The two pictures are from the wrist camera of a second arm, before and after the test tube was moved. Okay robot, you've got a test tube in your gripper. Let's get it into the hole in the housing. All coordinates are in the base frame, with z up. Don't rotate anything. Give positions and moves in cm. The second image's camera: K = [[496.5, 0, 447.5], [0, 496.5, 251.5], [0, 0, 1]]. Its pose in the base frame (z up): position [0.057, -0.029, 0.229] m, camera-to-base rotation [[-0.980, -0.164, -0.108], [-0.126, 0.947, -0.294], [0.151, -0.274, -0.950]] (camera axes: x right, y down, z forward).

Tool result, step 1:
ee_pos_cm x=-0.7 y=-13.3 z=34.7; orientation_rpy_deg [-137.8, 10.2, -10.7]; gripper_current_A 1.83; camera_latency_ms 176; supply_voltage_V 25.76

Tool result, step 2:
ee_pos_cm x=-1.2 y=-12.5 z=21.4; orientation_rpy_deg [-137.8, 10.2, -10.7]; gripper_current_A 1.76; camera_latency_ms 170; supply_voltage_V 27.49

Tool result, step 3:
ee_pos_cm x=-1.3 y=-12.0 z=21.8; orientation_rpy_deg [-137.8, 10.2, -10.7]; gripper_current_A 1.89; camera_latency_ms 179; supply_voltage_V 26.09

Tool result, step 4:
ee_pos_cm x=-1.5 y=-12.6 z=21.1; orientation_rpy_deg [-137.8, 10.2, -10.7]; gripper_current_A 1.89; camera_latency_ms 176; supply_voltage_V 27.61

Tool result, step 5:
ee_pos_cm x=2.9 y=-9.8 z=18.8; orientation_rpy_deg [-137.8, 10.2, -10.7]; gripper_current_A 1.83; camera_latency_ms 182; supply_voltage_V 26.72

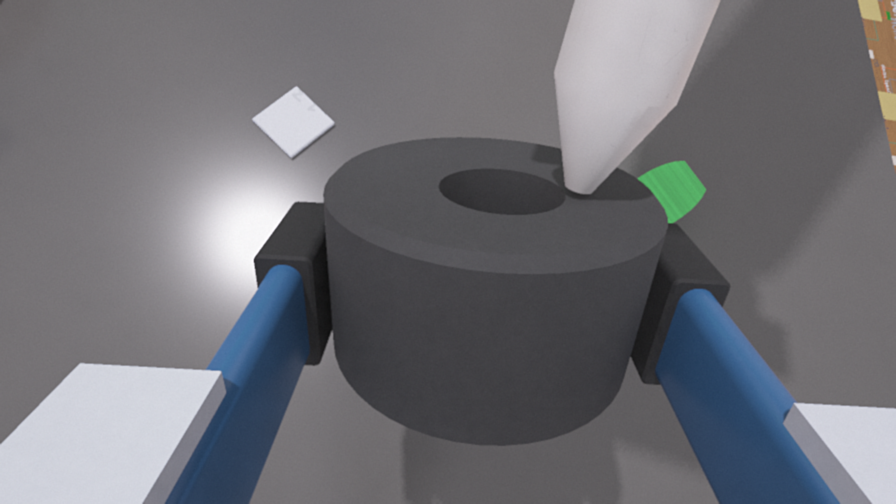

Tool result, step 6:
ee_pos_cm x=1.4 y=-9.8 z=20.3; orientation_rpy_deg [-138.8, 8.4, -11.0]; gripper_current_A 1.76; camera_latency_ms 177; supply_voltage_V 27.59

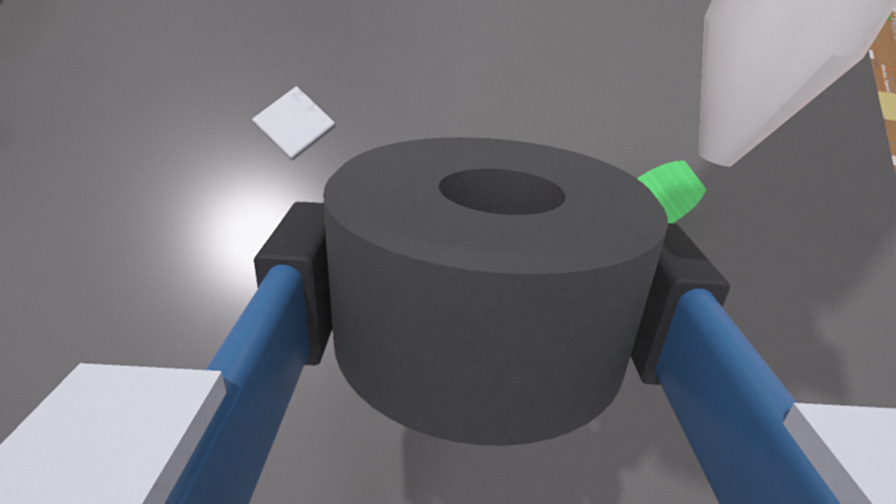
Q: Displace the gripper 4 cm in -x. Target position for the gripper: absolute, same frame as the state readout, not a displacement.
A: x=-2.6 y=-9.8 z=20.3
